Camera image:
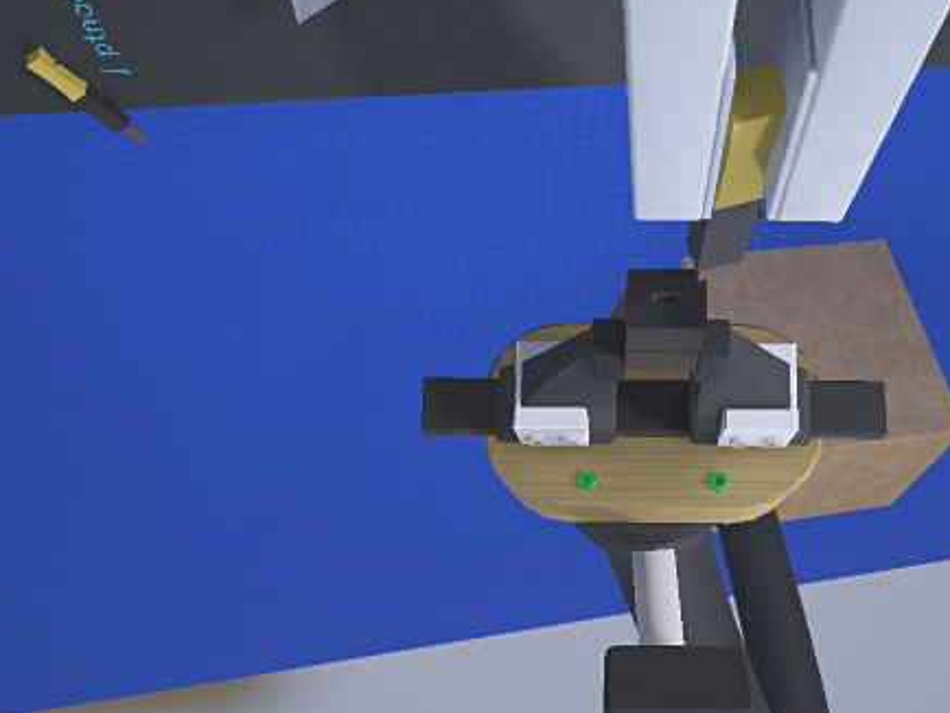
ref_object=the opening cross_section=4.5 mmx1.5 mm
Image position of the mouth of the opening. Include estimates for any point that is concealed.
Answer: (666, 298)
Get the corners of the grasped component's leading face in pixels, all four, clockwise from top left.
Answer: (695, 277), (717, 271), (718, 276), (697, 281)
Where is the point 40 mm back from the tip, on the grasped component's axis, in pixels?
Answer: (742, 139)
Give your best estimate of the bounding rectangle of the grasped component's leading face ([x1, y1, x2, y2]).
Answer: [695, 271, 718, 281]
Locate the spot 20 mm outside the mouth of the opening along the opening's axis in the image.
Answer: (674, 245)
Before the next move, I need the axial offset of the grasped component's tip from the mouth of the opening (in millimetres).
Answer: 2.3 mm
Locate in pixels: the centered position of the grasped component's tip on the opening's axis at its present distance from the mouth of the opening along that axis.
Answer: (667, 293)
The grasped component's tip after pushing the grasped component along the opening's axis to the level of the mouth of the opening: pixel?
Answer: (705, 282)
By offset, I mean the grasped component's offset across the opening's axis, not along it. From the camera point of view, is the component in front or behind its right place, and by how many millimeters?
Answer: Behind, 4.5 mm
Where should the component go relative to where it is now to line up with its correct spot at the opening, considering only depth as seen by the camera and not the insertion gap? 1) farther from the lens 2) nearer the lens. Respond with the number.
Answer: 2
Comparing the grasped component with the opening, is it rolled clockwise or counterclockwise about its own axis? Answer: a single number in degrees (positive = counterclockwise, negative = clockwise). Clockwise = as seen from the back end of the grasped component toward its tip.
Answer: 16
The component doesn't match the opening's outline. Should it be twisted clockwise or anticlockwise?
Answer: clockwise
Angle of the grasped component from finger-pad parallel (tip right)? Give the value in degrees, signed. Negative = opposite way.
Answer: 0
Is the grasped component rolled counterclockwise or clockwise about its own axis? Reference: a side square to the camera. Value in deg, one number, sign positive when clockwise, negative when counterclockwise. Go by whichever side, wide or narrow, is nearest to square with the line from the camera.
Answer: -30
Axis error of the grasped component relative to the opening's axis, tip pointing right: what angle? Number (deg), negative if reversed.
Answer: 0
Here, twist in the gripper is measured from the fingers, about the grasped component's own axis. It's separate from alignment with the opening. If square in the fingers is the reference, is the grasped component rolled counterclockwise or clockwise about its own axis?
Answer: counterclockwise
